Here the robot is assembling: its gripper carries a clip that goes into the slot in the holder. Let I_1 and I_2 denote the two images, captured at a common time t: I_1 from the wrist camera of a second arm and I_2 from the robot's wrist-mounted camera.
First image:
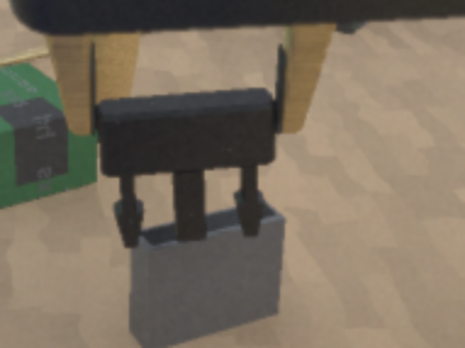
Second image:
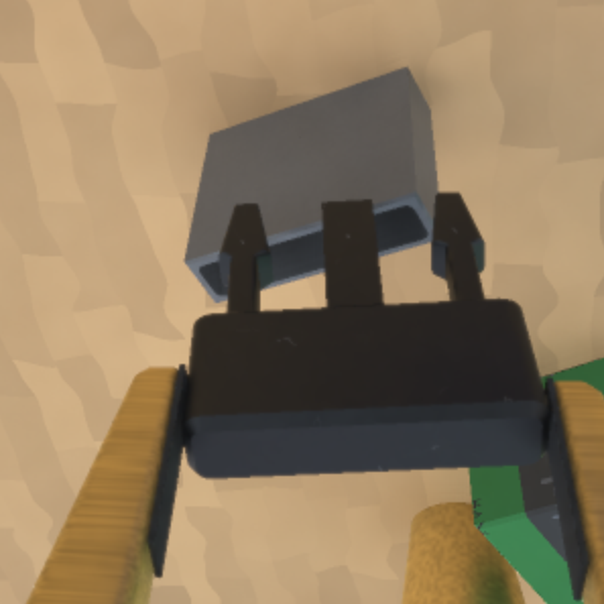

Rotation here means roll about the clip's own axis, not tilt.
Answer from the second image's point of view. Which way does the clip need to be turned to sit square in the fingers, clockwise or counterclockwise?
Clockwise

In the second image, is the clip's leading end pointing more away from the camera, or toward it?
Away

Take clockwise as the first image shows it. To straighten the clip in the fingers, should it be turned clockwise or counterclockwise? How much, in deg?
2.2 deg clockwise
